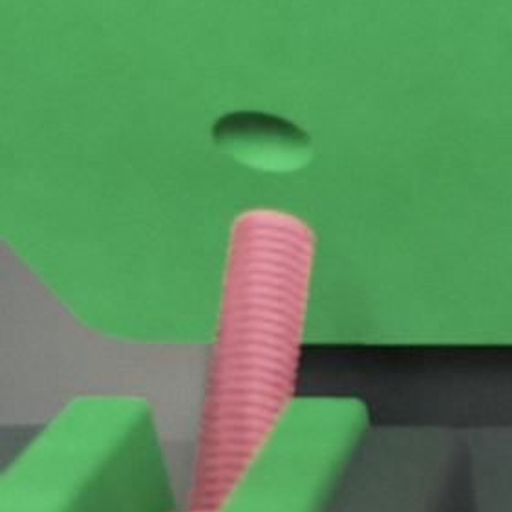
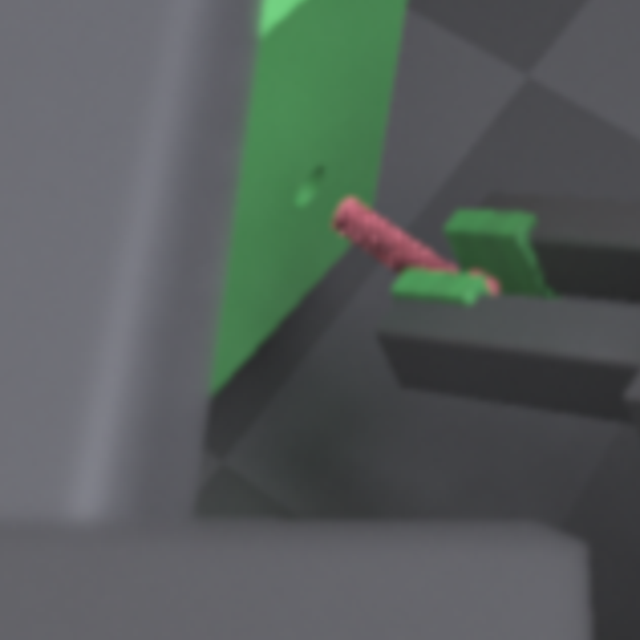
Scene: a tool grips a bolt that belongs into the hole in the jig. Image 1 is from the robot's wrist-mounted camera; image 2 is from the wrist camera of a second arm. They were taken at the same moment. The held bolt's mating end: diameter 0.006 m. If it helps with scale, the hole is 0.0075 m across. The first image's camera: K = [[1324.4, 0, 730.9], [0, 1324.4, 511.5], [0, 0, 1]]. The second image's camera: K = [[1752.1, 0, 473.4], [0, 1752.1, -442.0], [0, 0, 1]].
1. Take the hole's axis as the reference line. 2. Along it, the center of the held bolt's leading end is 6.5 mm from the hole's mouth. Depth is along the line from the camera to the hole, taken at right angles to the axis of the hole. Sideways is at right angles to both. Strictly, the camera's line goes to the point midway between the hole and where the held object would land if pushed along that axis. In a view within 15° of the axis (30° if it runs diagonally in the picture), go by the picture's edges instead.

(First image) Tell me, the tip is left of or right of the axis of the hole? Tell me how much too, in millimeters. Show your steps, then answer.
Tip at (274, 231), hole at (263, 141)
Gap along the axis ≈ 6.5 mm
Pushed straight in, it lands at (284, 160)
Its miss has a component of 23.7 px right
Scale that way ≈ 13.94 px/mm
Offset = 23.7 / 13.94 = 1.7 mm
Answer: Right, 1.7 mm
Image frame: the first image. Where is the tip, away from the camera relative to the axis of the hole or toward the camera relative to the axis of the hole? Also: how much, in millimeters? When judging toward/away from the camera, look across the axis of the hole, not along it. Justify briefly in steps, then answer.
The first image: tip at (274, 231), hole at (263, 141)
The second image: tip at (342, 213), hole at (310, 186)
Let g be the gap along the axis, d the offset away from the first image's camera, and s the offset to the right in the first image
s ≈ 1.7 mm
In the first image it looks 6.4 mm out along the axis: 0.83 g + 0.56 d - 0.01 s = 6.4
In the second image it looks 0.6 mm across the axis (down is positive): 0.83 d - 0.55 s = 0.6
Solving: g = 6.5 mm, d = 1.8 mm
Answer: Away, 1.8 mm
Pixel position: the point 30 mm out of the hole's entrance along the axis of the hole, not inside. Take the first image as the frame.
(206, 509)
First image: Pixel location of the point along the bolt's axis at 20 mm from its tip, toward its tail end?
(237, 474)
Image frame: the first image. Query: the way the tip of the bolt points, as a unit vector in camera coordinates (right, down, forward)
[0.01, -0.93, 0.35]
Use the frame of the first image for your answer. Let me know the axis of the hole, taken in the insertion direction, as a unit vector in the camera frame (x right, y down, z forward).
[0.01, -0.93, 0.35]
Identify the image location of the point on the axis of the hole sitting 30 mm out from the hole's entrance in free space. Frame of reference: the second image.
(455, 287)
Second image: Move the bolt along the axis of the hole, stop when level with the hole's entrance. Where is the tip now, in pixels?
(312, 192)
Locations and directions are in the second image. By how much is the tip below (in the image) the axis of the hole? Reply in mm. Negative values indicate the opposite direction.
0.6
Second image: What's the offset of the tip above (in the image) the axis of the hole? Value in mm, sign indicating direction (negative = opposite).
-0.6
